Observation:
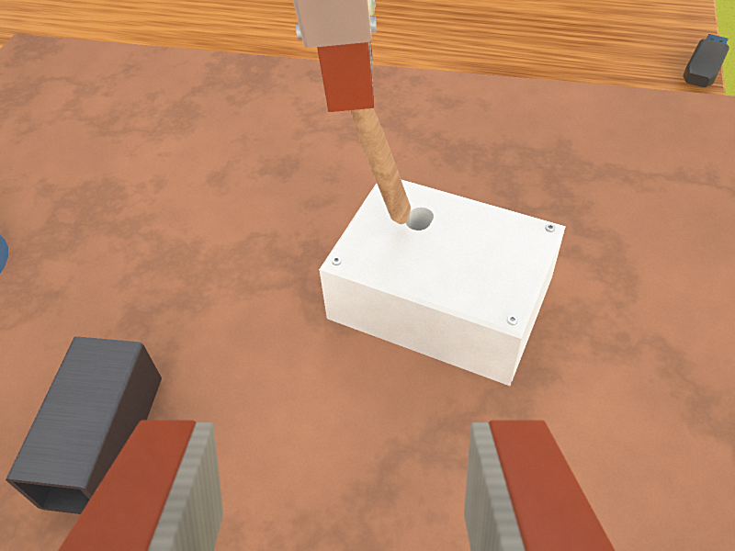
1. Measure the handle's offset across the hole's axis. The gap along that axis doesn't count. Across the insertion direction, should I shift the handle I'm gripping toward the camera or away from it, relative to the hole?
I should shift it away from the camera.

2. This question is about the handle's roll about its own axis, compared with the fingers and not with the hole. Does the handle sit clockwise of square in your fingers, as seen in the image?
Yes

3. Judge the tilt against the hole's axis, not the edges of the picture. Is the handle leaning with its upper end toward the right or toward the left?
Its upper end is leaning toward the left.

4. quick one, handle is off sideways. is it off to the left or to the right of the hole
to the left

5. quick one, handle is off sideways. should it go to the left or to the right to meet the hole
to the right
